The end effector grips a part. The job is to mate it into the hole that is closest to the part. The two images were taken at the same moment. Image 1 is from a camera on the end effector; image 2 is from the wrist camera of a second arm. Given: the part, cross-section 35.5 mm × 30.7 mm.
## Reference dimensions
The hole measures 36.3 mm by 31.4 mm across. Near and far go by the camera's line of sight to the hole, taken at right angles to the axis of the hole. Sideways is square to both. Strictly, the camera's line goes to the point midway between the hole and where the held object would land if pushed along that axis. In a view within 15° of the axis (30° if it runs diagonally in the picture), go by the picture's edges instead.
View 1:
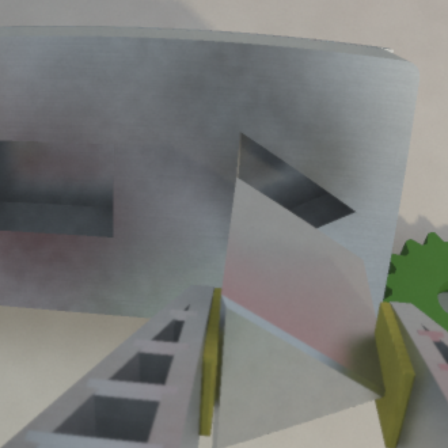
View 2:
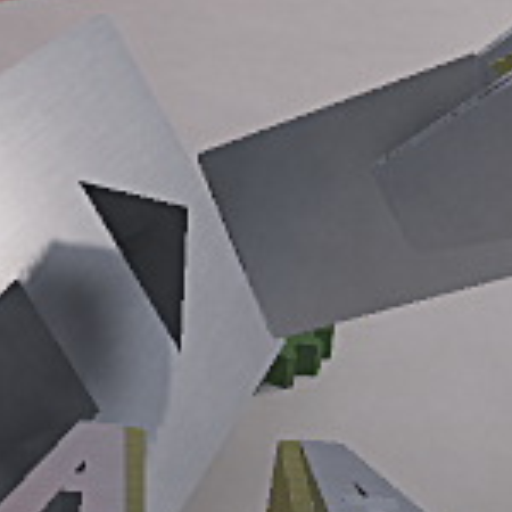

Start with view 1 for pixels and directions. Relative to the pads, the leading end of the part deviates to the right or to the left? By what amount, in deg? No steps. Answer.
0°

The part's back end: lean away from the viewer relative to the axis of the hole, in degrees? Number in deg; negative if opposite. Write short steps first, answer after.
Leading end at (275, 249)
30 mm back along its center line: (275, 325)
If it were straight, that would be at (277, 308)
The difference has a component of 17.0 px away from the viewer
At about 4.61 px/mm, that's 17.0 / 4.61 = 3.7 mm
Its back end leans asin(3.7 / 30) = 7° that way, so its leading end points toward the viewer
=> 7

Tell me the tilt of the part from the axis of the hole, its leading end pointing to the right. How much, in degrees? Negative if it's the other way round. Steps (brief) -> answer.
Leading end at (275, 249)
30 mm back along its center line: (275, 325)
If it were straight, that would be at (277, 308)
The difference has a component of 2.3 px to the left
At about 5.21 px/mm, that's 2.3 / 5.21 = 0.4 mm
Its back end leans asin(0.4 / 30) = 1° that way, so its leading end points to the right
=> 1

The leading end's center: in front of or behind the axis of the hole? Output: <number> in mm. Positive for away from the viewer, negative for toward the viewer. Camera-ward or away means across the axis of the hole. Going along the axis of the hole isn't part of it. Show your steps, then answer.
View 1: leading end at (275, 249), hole at (275, 204)
View 2: leading end at (249, 229), hole at (151, 247)
Let g be the gap along the axis, d the offset away from view 1's camera, and s the offset to the right in view 1
s ≈ -0.3 mm
In view 1 it looks 10.6 mm out along the axis: 0.31 g + 0.95 d = 10.6
In view 2 it looks 17.2 mm out along the axis: 0.88 g + 0.15 d + 0.46 s = 17.2
Solving: g = 18.8 mm, d = 5.0 mm
=> 5.0
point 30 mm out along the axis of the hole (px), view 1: (277, 247)
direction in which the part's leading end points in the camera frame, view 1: [0.04, -0.57, 0.82]
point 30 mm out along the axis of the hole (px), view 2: (289, 179)
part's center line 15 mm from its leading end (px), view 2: (327, 204)
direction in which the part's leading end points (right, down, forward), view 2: [-0.83, 0.18, 0.53]
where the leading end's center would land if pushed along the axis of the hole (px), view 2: (164, 269)
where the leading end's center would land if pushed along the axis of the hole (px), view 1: (274, 222)

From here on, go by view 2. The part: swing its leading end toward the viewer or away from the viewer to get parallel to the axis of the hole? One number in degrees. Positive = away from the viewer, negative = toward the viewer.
1

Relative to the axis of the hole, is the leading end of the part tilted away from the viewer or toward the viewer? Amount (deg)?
1° toward

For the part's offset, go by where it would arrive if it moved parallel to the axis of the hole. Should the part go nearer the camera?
Yes
